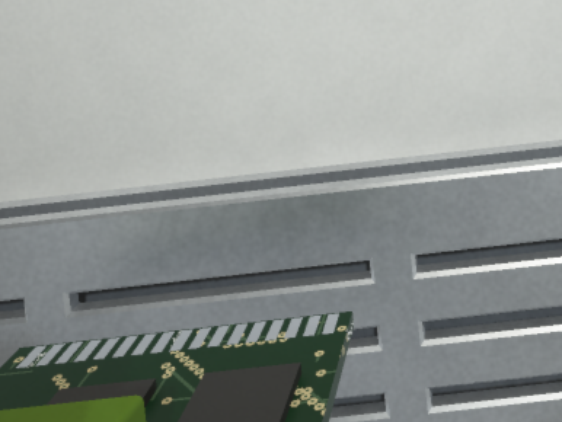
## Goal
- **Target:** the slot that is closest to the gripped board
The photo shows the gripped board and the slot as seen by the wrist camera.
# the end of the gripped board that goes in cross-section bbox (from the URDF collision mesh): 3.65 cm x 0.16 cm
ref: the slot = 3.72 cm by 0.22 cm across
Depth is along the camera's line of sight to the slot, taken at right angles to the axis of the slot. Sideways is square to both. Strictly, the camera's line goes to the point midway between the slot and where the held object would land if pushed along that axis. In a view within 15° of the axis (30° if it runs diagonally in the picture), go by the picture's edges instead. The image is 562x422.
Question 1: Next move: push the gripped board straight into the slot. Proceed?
Yes. It's lined up and straight, so push it straight in.
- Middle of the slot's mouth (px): (218, 287)
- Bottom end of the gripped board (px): (187, 335)
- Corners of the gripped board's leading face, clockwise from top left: (20, 346), (352, 310), (354, 324), (22, 361)
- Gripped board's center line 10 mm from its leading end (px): (148, 398)
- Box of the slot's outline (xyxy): [66, 262, 370, 313]
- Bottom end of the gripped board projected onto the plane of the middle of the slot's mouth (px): (217, 287)
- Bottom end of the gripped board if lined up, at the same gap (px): (189, 335)
